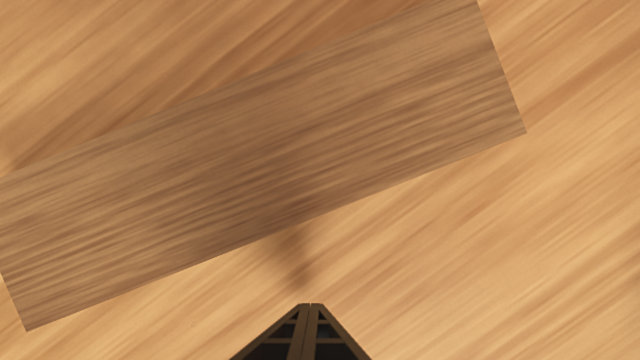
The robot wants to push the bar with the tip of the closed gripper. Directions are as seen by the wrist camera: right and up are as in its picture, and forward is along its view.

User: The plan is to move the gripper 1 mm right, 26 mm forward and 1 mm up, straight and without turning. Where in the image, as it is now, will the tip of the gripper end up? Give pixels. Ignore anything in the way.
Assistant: (313, 295)

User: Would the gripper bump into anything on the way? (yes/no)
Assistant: yes
